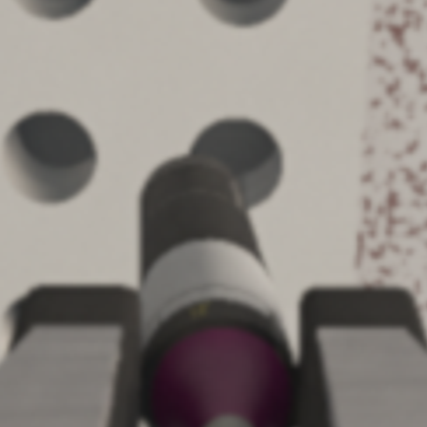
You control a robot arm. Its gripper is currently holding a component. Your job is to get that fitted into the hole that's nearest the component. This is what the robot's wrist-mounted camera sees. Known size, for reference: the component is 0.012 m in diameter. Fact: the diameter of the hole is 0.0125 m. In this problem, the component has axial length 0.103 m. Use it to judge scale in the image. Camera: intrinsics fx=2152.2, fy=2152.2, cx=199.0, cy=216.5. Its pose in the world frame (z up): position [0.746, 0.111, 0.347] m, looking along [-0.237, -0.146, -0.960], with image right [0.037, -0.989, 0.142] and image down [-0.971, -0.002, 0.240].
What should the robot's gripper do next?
Swing the component's back end 2° to the left and 4° toward the bottom of the picture, pivoting on its leading end. Shift the component 5 mm to the right and 3 mm toward the bottom of the picture. Then guide it straight in.
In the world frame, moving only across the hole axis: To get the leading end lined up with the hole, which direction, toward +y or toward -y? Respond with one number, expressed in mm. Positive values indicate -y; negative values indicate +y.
5
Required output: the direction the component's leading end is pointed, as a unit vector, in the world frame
[-0.07, -0.11, -0.99]
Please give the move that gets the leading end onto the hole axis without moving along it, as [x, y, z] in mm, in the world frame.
[-2.5, -5.2, 0.8]
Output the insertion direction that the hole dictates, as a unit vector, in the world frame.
[0.00, -0.15, -0.99]
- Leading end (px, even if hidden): (190, 205)
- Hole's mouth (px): (235, 164)
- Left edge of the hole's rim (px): (186, 164)
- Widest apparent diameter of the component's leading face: 89 px
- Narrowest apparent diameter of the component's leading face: 87 px
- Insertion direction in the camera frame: [0.01, -0.24, 0.97]
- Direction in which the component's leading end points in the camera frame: [-0.03, -0.17, 0.99]
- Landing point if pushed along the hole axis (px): (194, 143)
